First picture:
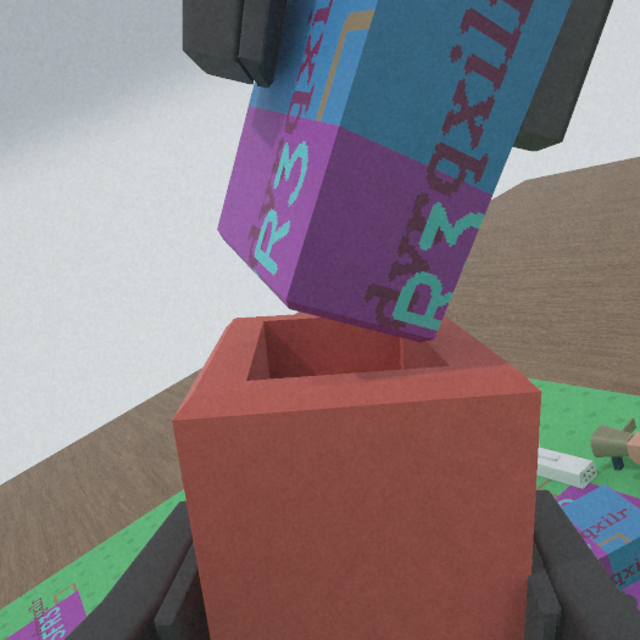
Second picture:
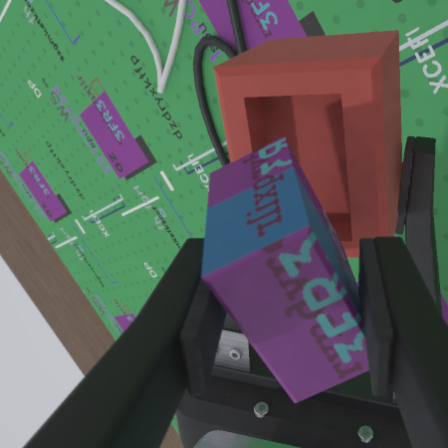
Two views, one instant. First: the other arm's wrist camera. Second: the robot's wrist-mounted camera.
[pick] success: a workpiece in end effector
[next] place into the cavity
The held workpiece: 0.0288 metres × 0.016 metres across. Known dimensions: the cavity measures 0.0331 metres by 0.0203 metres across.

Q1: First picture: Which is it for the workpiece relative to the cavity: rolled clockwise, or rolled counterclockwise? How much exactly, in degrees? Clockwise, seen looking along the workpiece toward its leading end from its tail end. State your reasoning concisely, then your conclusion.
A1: Across its leading end, its midline runs from x=250, y=268 to x=367, y=301
Matched to the cavity, that would run from x=249, y=264 to x=372, y=307
So it's rolled about 19° counterclockwise
Final answer: 19° counterclockwise
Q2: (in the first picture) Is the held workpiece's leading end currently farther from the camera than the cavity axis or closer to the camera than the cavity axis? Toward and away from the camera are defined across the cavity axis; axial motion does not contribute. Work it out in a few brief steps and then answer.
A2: The first picture: leading end at x=312, y=286, cavity at x=339, y=339
The second picture: leading end at x=280, y=210, cavity at x=300, y=172
Let g be the gap along the axis, d the offset away from the first picture's camera, and s the offset to the right in the first picture
s ≈ -2.7 mm
In the first picture it looks 6.0 mm out along the axis: 0.98 g + 0.21 d = 6.0
In the second picture it looks 8.7 mm out along the axis: 0.47 g - 0.72 d - 0.51 s = 8.7
Solving: g = 7.3 mm, d = -5.4 mm
Final answer: closer
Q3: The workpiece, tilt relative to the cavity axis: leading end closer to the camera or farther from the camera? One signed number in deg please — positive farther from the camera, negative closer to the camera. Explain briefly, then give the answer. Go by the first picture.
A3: If it were straight, the workpiece would be seen about 83° from end-on
It's seen about 80° from end-on
Its tail end leans 83 - 80 = 3° closer to the camera, so its leading end points farther from the camera
Final answer: 3
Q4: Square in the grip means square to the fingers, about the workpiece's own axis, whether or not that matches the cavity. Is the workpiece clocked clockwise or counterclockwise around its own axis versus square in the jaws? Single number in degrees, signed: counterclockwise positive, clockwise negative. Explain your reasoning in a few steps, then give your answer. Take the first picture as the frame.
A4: Across its leading end, its midline runs from x=250, y=268 to x=367, y=301
Square in the fingers, that would run from x=249, y=263 to x=372, y=308
So it's rolled about 24° counterclockwise
Final answer: 24
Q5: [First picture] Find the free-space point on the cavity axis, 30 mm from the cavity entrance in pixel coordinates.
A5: x=320, y=61
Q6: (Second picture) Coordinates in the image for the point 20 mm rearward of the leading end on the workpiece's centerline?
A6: x=290, y=267
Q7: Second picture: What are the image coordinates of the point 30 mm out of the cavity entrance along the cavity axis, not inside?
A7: x=250, y=245
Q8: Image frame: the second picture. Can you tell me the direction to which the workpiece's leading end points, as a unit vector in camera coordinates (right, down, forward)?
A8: [-0.14, -0.45, 0.88]
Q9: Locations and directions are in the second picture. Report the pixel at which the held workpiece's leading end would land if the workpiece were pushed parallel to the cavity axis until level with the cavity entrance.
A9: x=290, y=194
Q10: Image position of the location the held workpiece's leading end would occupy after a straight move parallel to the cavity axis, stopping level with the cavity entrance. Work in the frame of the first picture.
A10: x=317, y=350
